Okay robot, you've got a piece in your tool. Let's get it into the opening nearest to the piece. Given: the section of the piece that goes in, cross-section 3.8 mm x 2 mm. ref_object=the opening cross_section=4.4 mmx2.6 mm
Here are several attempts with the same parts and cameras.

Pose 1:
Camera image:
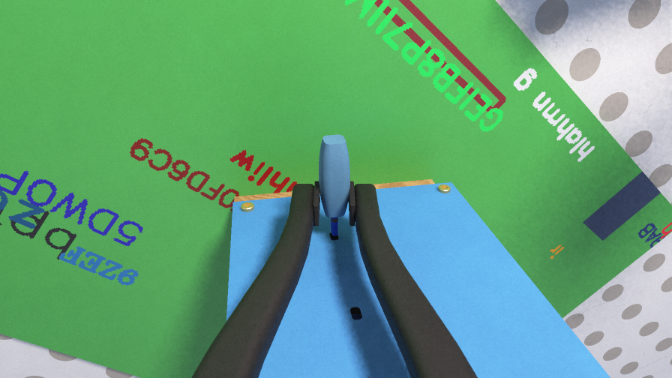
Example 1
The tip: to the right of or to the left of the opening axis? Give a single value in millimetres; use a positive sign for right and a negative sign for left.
0.1
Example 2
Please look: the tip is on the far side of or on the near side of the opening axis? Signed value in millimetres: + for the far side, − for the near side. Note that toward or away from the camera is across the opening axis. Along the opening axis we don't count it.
-0.2
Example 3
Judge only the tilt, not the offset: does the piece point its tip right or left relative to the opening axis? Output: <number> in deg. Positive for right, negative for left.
0
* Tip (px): (334, 232)
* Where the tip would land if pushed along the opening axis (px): (334, 236)

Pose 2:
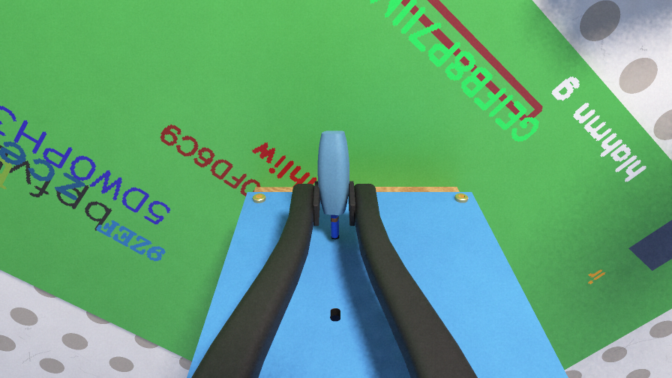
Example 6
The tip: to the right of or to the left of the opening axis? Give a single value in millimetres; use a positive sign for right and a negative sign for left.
0.1
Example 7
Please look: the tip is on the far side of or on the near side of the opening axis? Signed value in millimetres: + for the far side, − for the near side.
-3.6
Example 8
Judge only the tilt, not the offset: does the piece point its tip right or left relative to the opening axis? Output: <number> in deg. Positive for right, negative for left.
1
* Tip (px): (335, 235)
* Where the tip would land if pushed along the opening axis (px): (335, 241)

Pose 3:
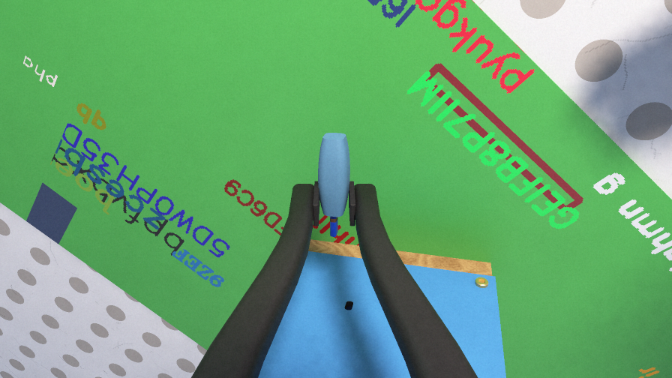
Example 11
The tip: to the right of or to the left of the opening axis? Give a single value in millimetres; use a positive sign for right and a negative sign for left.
-4.7
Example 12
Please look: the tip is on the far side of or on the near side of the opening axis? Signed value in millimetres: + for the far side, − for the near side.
-0.6
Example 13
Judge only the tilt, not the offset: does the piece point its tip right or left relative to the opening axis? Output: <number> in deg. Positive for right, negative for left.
-2
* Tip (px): (334, 234)
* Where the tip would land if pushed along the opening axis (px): (336, 307)

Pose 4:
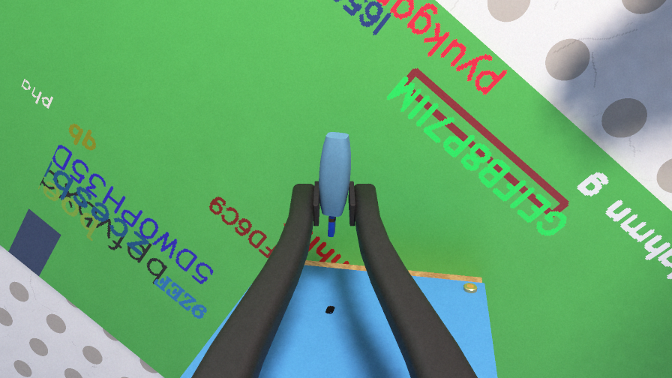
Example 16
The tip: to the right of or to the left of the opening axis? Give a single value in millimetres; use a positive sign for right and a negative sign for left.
1.4
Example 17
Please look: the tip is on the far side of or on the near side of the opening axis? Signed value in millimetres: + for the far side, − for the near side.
1.1
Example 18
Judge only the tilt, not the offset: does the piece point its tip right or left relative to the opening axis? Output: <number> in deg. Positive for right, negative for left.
-5
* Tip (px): (331, 234)
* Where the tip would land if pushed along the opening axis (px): (334, 307)

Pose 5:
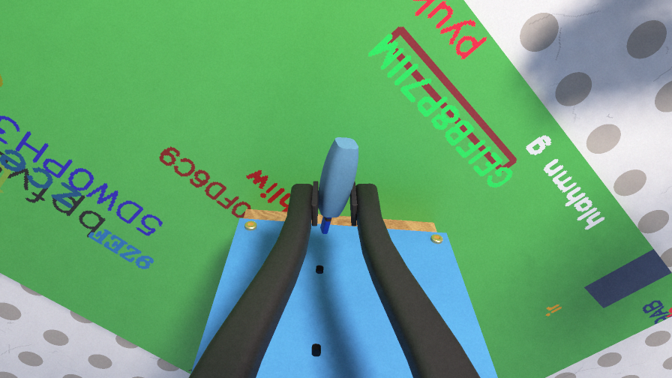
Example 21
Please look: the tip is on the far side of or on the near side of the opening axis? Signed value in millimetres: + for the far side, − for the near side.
-2.9
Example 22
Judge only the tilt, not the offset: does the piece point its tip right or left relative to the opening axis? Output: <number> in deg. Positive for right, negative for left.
-7
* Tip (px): (323, 230)
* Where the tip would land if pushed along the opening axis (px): (319, 275)

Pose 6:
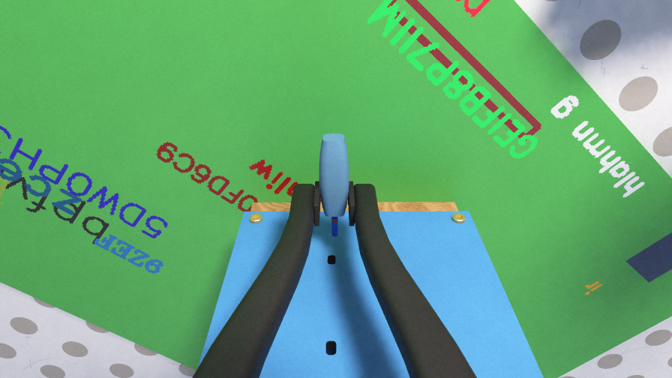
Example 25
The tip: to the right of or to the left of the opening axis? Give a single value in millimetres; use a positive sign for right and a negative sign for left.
1.1
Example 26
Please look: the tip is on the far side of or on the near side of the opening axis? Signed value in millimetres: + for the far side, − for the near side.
3.5
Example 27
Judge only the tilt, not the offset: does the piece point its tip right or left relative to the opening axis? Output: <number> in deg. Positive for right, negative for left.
1
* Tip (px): (334, 233)
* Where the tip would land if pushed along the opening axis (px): (334, 252)

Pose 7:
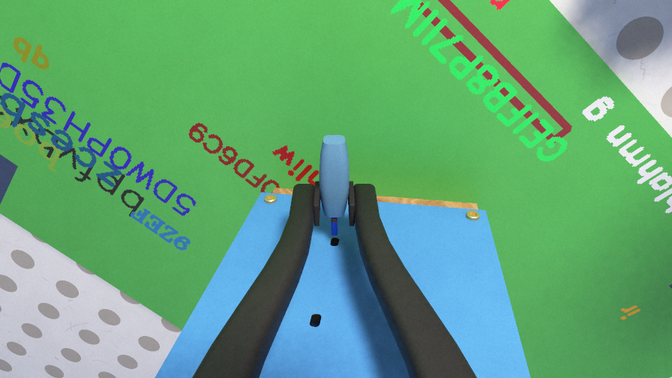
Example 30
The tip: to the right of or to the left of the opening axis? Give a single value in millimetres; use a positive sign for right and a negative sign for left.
-0.2
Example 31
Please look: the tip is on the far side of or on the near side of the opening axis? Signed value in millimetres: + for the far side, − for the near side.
0.0
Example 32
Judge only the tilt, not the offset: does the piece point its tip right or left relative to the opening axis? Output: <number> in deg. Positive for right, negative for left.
0
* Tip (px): (334, 232)
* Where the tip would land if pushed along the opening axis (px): (334, 241)

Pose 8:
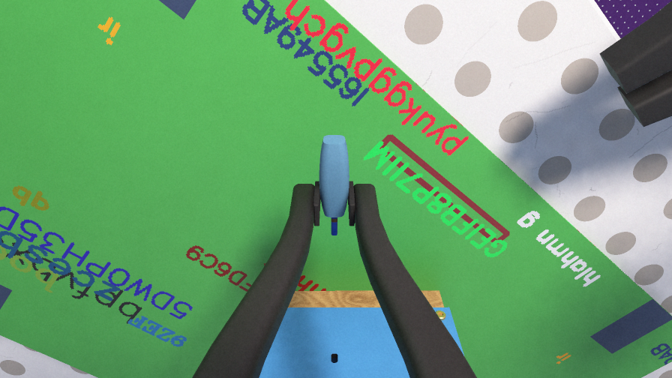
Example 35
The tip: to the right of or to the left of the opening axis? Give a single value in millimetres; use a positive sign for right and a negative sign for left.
0.0
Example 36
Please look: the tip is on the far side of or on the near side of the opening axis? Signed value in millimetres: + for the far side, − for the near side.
0.0
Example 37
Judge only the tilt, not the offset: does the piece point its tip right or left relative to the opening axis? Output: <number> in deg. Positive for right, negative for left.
0
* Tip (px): (334, 232)
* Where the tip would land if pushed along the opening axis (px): (334, 358)
